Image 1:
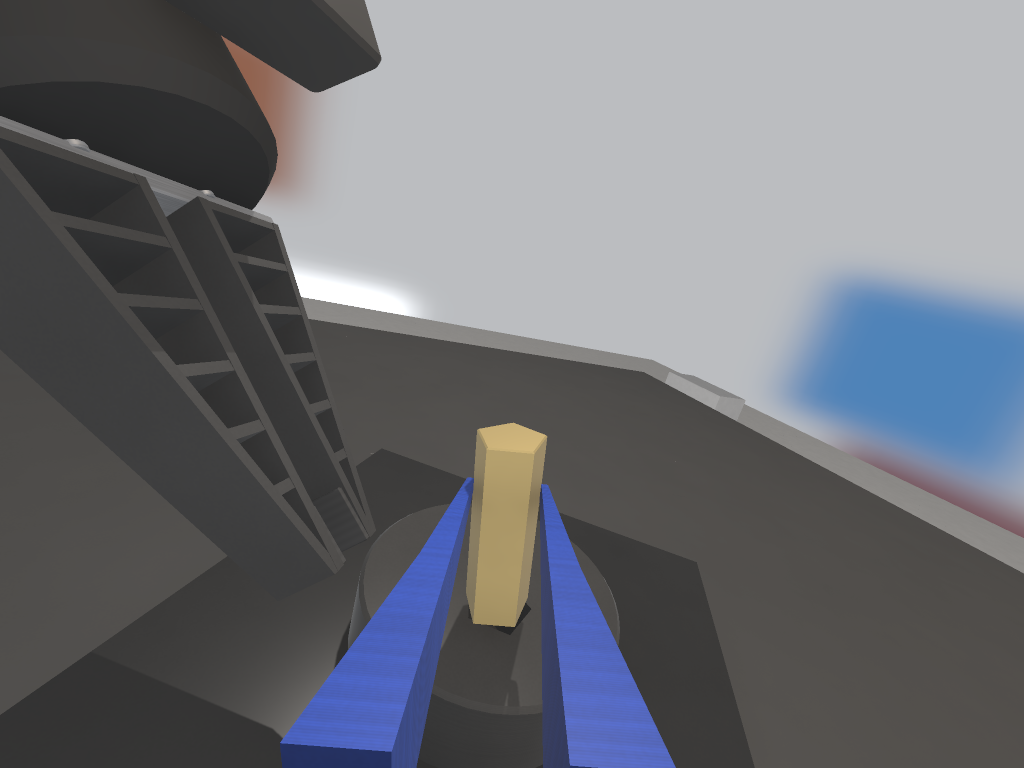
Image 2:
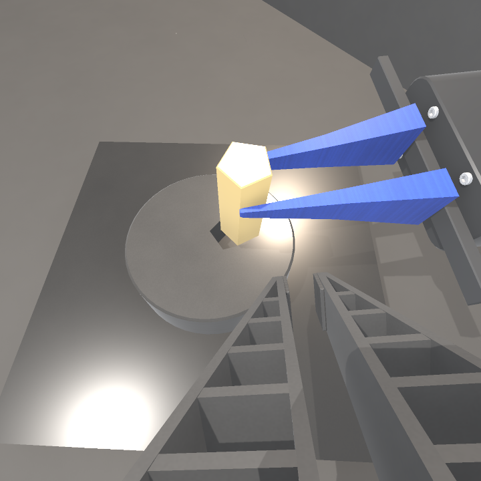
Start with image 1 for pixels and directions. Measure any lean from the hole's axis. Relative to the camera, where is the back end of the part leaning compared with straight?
Toward the camera

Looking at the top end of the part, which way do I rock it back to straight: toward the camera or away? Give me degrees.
Away from the camera, 2°

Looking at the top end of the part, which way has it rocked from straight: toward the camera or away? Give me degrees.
Toward the camera, 2°

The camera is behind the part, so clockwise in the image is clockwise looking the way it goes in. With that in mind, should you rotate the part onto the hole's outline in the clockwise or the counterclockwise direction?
Rotate it in the clockwise direction.

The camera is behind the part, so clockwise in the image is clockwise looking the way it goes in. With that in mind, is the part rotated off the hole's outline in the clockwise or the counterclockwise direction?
It's rotated off in the counterclockwise direction.

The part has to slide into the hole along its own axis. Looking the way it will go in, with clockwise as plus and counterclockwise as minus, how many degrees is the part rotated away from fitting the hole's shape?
-12°

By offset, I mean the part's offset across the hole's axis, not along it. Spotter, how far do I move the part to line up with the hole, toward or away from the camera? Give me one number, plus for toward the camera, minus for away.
-6 mm

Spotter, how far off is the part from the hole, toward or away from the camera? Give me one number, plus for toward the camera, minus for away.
+6 mm

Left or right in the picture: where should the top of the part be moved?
Right

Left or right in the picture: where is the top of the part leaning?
Left
